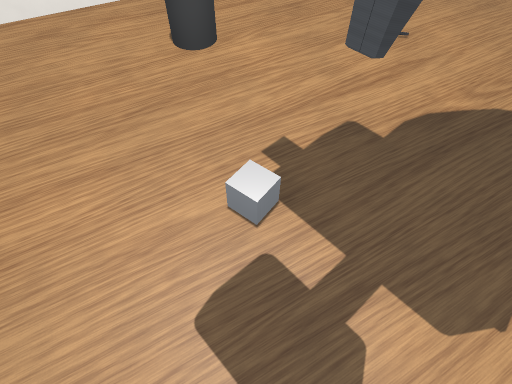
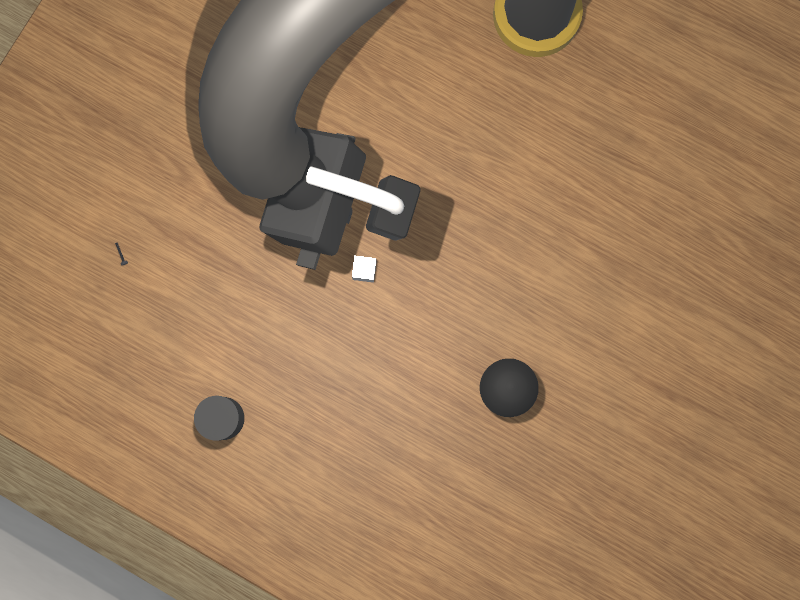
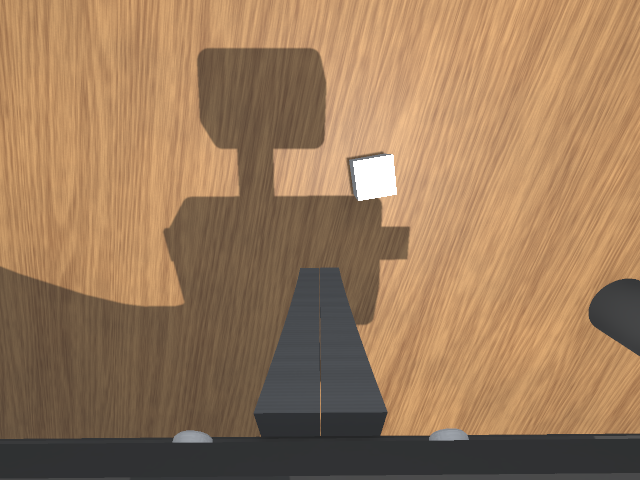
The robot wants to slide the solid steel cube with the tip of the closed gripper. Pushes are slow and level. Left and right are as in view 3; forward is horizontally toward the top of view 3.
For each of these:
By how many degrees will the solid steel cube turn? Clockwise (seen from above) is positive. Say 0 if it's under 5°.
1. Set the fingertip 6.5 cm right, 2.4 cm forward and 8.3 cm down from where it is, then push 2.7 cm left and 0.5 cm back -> 21
